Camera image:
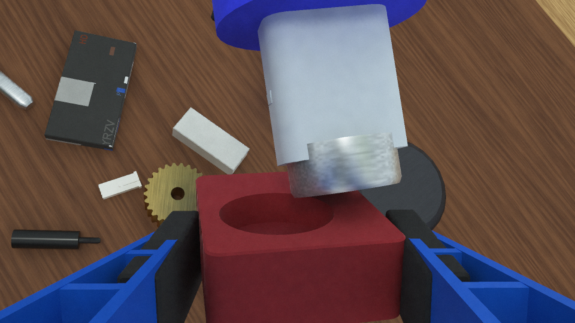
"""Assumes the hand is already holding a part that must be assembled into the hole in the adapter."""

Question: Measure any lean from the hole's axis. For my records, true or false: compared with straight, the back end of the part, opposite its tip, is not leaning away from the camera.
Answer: False
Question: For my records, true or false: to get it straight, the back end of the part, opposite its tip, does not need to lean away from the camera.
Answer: True
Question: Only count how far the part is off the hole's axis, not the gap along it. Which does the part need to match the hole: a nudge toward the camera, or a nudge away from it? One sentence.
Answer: It needs a nudge toward the camera.
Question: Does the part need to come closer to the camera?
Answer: Yes.
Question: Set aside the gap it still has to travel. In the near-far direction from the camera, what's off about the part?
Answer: It's too far from the camera.
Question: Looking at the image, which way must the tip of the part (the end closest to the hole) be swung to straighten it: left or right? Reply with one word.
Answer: left
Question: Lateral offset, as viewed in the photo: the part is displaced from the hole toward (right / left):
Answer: Right
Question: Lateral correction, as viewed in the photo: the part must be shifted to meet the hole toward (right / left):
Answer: Left
